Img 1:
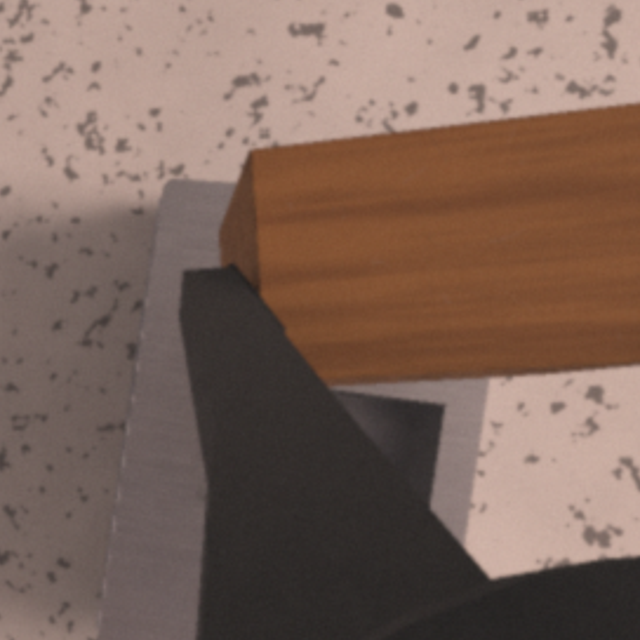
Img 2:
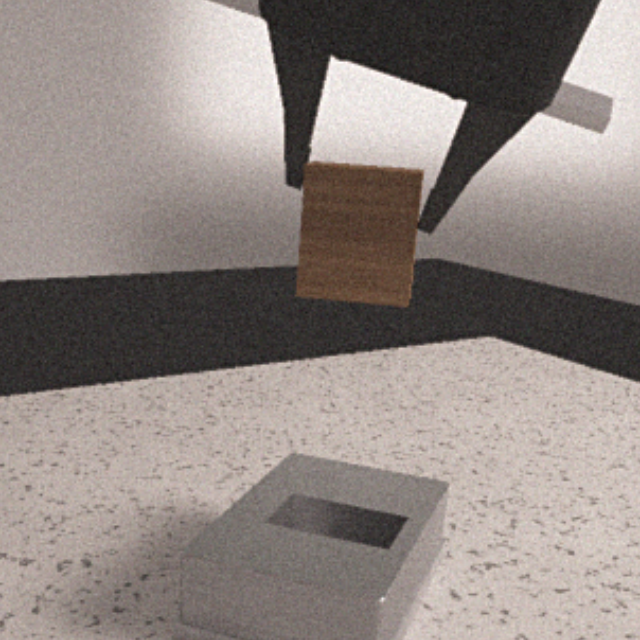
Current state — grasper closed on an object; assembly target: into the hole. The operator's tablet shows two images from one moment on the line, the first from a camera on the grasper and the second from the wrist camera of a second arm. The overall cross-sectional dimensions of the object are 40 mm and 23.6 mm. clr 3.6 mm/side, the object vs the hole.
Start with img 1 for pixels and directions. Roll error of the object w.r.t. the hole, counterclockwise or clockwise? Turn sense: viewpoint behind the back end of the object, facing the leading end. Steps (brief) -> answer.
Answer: Across its leading end, its midline runs from (367, 217) to (379, 383)
Matched to the hole, that would run from (386, 217) to (361, 383)
So it's rolled about 11° counterclockwise
=> Counterclockwise

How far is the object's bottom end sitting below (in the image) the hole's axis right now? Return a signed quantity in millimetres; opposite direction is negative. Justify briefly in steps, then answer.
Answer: Leading end at (373, 300), hole at (316, 457)
Gap along the axis ≈ 78.9 mm
Pushed straight in, it lands at (291, 341)
Its miss has a component of 115.9 px up in the image
Scale that way ≈ 4.51 px/mm
Offset = 115.9 / 4.51 = 25.7 mm
=> -25.7
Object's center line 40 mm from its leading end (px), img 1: (466, 253)
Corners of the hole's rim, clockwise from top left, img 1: (214, 374), (445, 404), (424, 546), (194, 507)
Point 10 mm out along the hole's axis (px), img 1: (324, 459)
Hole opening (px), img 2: (338, 519)
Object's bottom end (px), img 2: (354, 295)
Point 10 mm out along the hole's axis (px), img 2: (340, 495)
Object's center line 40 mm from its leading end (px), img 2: (364, 181)
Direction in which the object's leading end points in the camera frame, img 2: [-0.06, 0.92, 0.39]
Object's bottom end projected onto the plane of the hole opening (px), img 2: (336, 492)
